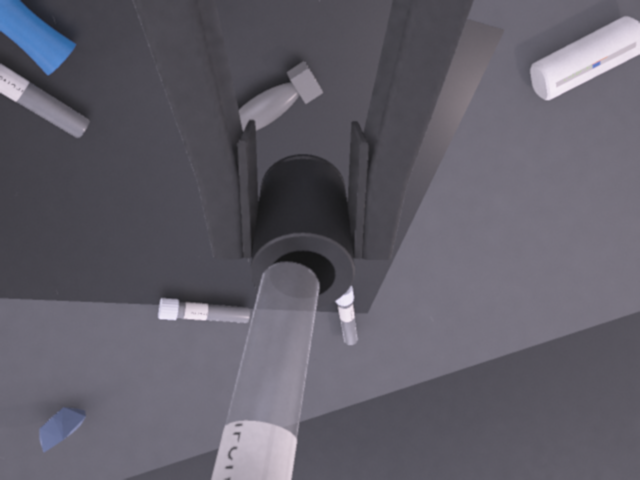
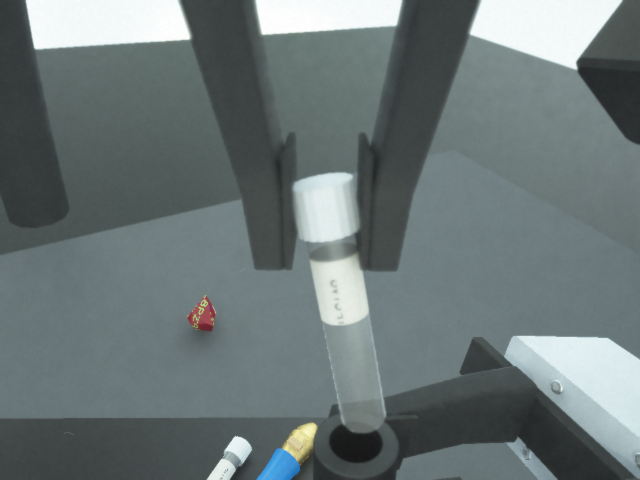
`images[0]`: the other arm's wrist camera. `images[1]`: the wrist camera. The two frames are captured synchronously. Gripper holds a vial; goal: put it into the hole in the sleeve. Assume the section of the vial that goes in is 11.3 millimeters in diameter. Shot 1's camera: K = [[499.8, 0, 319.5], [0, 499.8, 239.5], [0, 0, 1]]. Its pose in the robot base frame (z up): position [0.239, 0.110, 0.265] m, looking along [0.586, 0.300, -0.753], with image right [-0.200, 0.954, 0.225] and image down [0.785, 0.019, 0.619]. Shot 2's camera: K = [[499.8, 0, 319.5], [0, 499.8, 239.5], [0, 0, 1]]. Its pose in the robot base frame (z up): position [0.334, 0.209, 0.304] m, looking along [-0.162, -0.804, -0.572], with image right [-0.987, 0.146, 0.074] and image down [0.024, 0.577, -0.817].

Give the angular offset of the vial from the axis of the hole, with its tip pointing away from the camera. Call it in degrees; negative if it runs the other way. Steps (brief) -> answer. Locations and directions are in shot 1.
If it were straight, the vial would be seen about 44° from end-on
It's seen about 53° from end-on
Its rear end leans 53 - 44 = 9° farther from the camera, so its tip points closer to the camera
So: -9

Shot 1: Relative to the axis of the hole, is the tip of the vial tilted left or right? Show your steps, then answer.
Tip at (291, 278)
30 mm back along its center line: (261, 429)
If it were straight, that would be at (287, 417)
The difference has a component of 26.2 px left
At about 6.56 px/mm, that's 26.2 / 6.56 = 4.0 mm
Its rear end leans asin(4.0 / 30) = 8° that way, so its tip points right
So: Right

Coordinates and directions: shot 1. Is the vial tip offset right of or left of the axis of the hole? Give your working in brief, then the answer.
Tip at (291, 278), hole at (302, 275)
Gap along the axis ≈ 4.3 mm
Pushed straight in, it lands at (291, 264)
Its miss has a component of 11.2 px left
Scale that way ≈ 4.88 px/mm
Offset = 11.2 / 4.88 = 2.3 mm
So: Left

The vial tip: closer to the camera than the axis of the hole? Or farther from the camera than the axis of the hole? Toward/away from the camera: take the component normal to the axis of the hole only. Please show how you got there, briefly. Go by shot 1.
Shot 1: tip at (291, 278), hole at (302, 275)
Shot 2: tip at (364, 419), hole at (355, 441)
Let g be the gap along the axis, d the offset away from shot 1's camera, and s the offset to the right in shot 1
s ≈ -2.3 mm
In shot 1 it looks 0.7 mm out along the axis: 0.69 g + 0.73 d + 0.01 s = 0.7
In shot 2 it looks 5.4 mm out along the axis: 0.7 g - 0.29 d - 0.66 s = 5.4
Solving: g = 4.3 mm, d = -3.1 mm
So: Closer
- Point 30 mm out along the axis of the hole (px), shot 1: (302, 403)
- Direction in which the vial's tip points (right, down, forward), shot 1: [0.12, -0.73, 0.67]
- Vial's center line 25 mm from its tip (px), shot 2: (348, 334)
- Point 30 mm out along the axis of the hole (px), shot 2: (360, 343)
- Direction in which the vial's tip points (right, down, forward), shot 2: [0.18, 0.93, 0.33]
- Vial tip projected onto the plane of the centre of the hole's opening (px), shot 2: (363, 431)
